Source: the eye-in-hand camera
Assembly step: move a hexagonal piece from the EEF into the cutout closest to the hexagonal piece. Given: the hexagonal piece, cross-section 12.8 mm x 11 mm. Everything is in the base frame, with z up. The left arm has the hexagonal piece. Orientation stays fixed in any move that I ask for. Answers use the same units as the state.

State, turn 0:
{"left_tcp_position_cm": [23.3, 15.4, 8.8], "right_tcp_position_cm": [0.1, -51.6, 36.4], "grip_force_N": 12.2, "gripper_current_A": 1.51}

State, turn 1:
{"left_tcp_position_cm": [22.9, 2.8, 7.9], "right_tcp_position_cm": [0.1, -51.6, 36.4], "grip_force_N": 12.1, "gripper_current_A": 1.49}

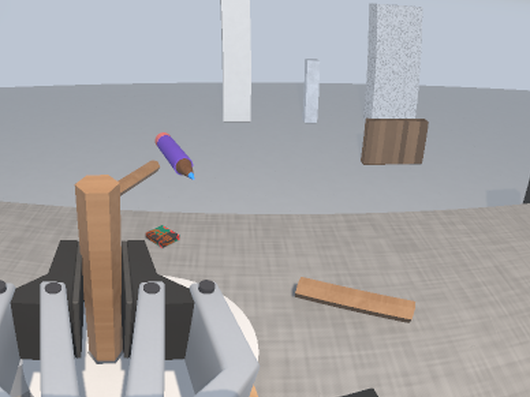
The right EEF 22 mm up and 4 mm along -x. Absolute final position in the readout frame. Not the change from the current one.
[-0.3, -51.6, 38.6]

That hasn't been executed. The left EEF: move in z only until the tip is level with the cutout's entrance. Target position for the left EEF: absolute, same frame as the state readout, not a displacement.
[22.9, 2.8, 7.8]

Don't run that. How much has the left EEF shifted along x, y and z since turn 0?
[-0.4, -12.6, -0.9]

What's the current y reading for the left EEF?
2.8
